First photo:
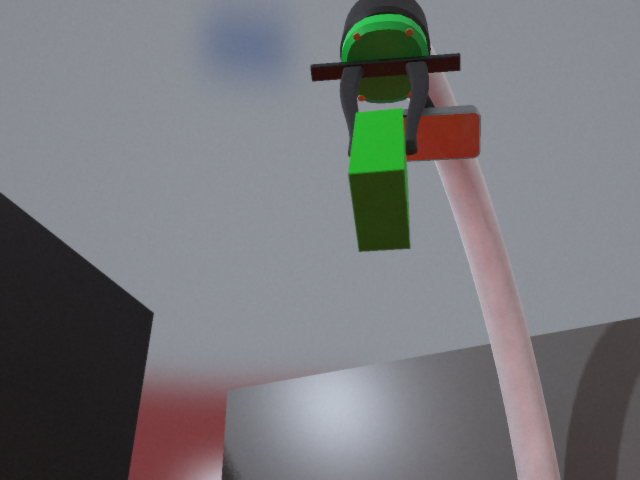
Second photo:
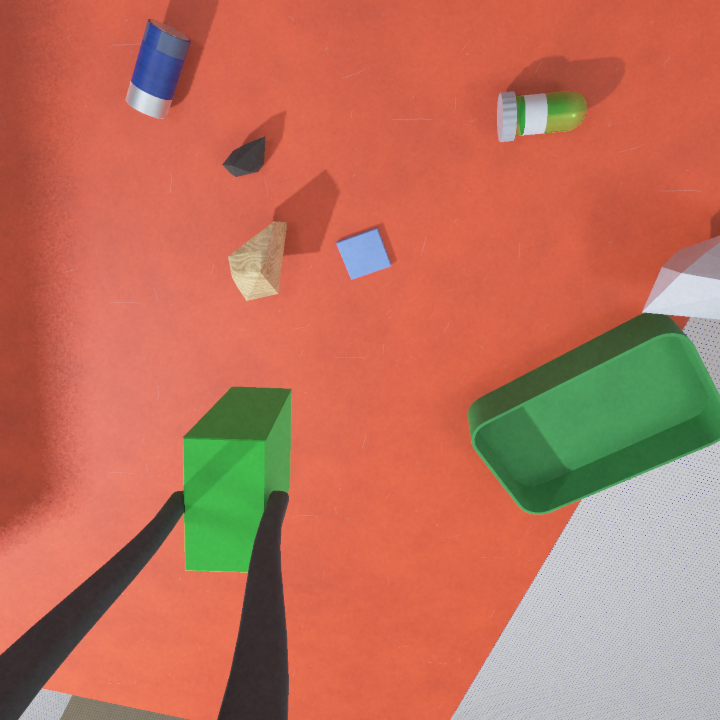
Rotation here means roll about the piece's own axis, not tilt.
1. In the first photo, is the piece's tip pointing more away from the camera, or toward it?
Toward
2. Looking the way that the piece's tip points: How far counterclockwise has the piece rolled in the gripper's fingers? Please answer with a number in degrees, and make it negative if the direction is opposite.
-2
